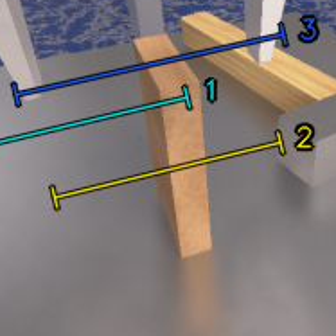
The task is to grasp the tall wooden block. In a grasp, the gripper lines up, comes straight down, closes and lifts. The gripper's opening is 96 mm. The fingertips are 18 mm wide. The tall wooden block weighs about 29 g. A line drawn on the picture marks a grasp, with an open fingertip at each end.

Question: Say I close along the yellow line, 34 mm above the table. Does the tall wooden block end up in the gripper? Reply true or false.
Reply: true
